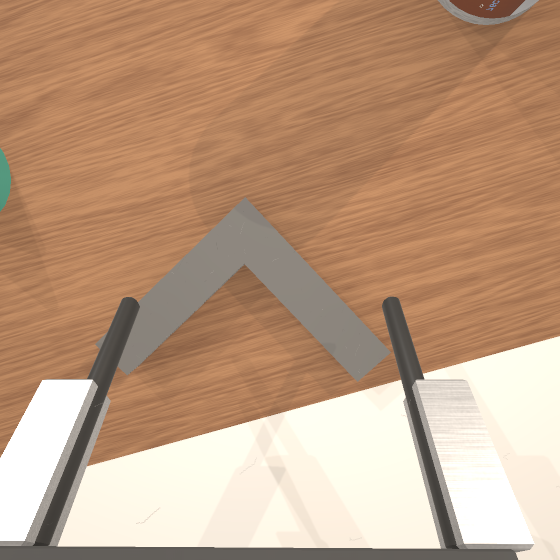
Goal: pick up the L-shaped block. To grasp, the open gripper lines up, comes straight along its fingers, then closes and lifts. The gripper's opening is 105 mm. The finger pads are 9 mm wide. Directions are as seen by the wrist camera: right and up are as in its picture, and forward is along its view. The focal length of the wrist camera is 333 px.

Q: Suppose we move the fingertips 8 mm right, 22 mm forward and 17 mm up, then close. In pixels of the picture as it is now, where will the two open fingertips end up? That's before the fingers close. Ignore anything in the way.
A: (173, 265) and (384, 265)

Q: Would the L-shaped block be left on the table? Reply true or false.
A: true

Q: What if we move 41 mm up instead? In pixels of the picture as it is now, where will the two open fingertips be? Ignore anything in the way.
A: (139, 207) and (381, 206)

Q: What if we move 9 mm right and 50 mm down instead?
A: (159, 416) and (402, 417)

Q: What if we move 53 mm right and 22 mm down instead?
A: (262, 351) and (505, 351)

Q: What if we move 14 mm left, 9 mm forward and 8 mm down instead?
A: (118, 317) and (346, 317)

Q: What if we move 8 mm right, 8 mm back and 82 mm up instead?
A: (151, 102) and (408, 101)

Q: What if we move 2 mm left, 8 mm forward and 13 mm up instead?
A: (142, 271) and (372, 271)
